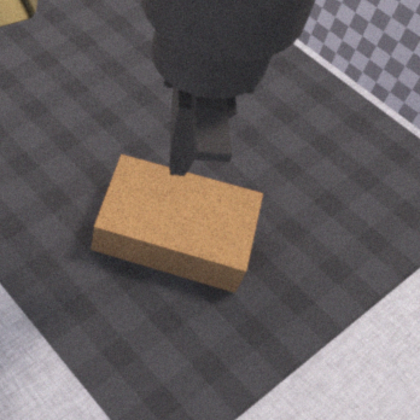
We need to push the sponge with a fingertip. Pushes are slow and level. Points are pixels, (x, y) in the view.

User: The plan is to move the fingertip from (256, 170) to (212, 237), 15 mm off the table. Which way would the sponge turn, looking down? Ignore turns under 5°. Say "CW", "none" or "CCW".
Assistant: CW

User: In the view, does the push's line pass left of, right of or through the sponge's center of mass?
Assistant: Right of it
